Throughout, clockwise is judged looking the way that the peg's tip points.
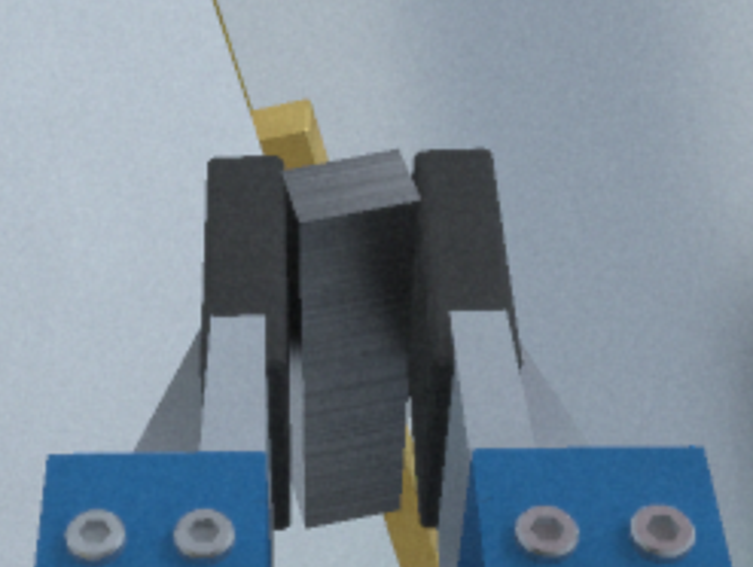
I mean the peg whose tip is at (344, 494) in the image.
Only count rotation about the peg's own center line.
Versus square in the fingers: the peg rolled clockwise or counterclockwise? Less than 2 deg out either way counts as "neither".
counterclockwise

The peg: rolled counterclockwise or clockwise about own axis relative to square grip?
counterclockwise
